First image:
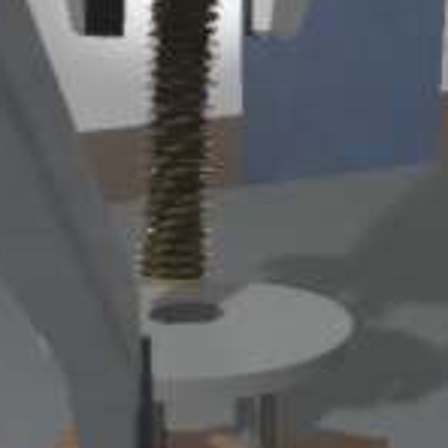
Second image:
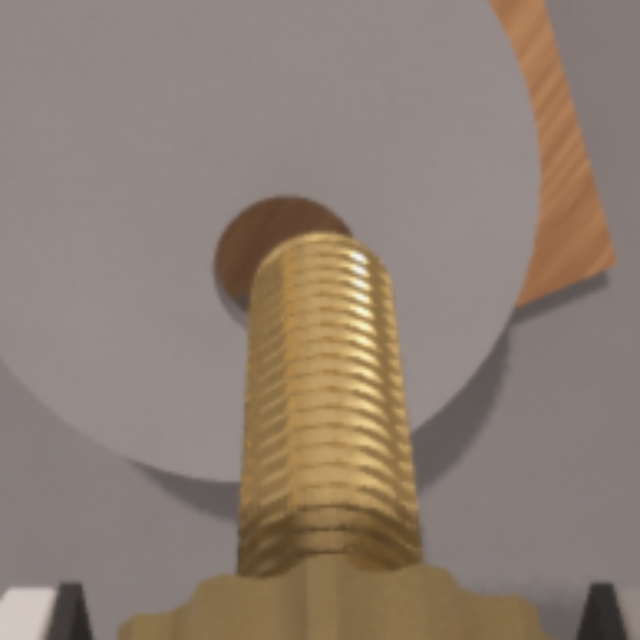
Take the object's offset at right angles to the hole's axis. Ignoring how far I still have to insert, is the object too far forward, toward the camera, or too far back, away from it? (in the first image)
It's too far back.

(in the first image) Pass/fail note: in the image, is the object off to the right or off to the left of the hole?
Off to the left

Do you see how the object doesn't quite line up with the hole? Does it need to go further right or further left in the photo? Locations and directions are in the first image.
It needs to go further right.

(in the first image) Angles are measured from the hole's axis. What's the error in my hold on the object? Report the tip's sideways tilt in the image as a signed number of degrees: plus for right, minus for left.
-5°

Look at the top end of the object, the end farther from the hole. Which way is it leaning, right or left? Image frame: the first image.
Right

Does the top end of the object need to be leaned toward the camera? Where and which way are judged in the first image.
Yes

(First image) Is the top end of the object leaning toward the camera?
No

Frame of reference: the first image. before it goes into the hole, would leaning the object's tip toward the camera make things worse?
yes
